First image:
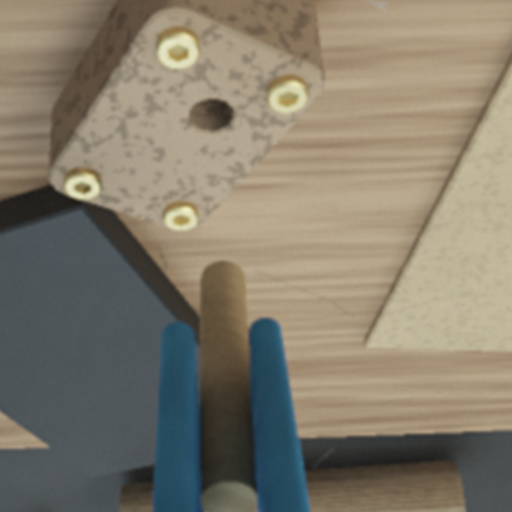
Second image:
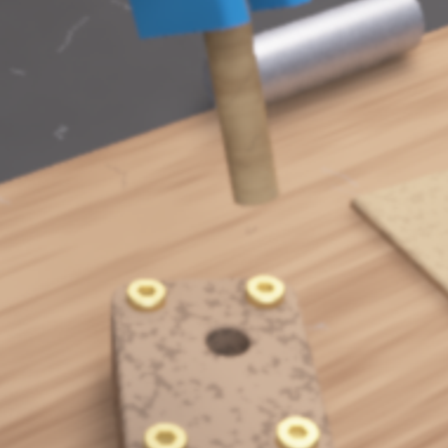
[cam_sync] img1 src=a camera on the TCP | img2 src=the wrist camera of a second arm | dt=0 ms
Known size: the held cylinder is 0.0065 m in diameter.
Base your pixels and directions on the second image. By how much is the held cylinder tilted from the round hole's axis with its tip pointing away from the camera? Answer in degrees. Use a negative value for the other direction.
-14

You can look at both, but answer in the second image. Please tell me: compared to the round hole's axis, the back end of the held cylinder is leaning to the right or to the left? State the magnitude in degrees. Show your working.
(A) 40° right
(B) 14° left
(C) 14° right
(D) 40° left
Tip at (256, 197)
20 mm back along its center line: (232, 58)
If it were straight, that would be at (267, 71)
The difference has a component of 36.4 px to the left
At about 7.53 px/mm, that's 36.4 / 7.53 = 4.8 mm
Its back end leans asin(4.8 / 20) = 14° that way, so its tip points to the right
Answer: B

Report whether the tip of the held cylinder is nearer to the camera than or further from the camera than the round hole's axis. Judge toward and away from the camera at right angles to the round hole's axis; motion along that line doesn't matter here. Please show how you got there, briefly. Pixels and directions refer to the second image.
The second image: tip at (256, 197), round hole at (227, 340)
The first image: tip at (222, 279), round hole at (211, 116)
Let g be the gap along the axis, d the offset away from the second image's camera, and s the offset to the right in the second image
s ≈ 2.5 mm
In the second image it looks 20.3 mm out along the axis: 0.76 g + 0.65 d = 20.3
In the first image it looks 22.8 mm out along the axis: 0.72 g - 0.5 d + 0.47 s = 22.8
Solving: g = 28.5 mm, d = -2.1 mm
Answer: nearer

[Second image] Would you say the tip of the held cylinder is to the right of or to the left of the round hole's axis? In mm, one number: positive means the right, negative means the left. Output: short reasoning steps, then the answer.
Tip at (256, 197), round hole at (227, 340)
Gap along the axis ≈ 28.4 mm
Pushed straight in, it lands at (243, 350)
Its miss has a component of 16.1 px to the right
Scale that way ≈ 6.51 px/mm
Offset = 16.1 / 6.51 = 2.5 mm
Answer: +2.5
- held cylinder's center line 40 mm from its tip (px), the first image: (228, 484)
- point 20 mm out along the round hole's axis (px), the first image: (217, 219)
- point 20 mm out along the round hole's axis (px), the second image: (236, 235)
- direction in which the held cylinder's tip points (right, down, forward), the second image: [0.15, 0.87, 0.46]
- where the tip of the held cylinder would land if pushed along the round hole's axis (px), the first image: (214, 131)
